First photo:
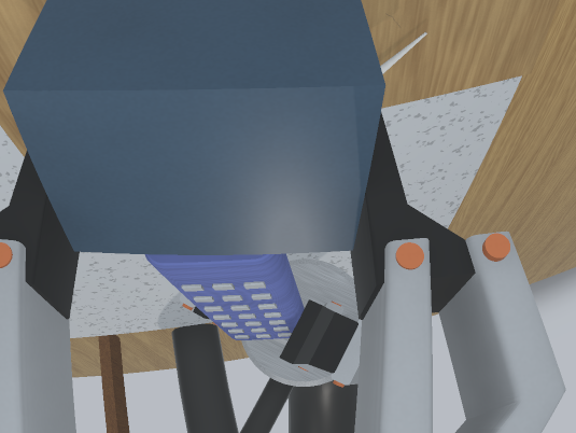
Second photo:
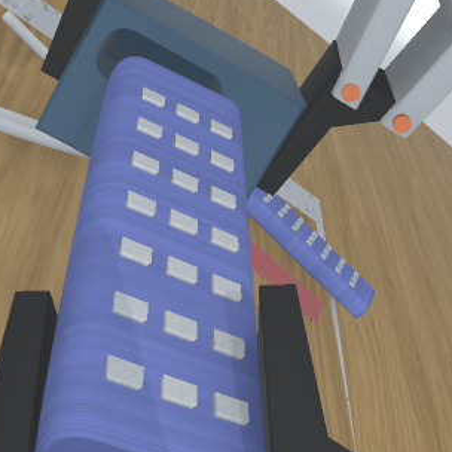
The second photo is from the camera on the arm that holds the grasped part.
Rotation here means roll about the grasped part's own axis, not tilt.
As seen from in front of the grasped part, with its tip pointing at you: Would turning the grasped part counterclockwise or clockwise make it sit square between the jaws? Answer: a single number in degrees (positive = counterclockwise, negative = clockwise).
-31
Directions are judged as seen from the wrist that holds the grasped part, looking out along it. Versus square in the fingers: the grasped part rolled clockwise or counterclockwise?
Clockwise
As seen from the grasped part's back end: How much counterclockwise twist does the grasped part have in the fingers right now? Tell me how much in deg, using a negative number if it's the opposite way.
-31
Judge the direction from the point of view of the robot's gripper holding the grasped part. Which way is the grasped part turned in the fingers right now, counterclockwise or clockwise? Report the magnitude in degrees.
31° clockwise
